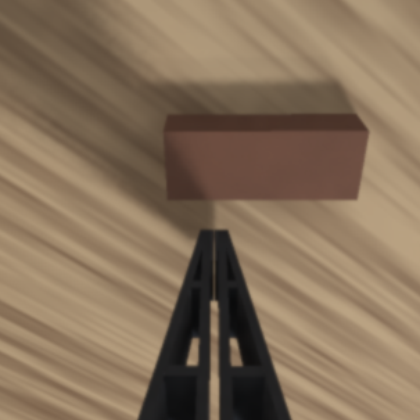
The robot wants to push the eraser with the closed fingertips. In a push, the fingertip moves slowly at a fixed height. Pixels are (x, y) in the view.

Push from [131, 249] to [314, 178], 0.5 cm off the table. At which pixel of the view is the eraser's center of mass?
[261, 157]

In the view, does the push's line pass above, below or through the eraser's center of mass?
Below it

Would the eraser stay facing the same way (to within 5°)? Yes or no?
No
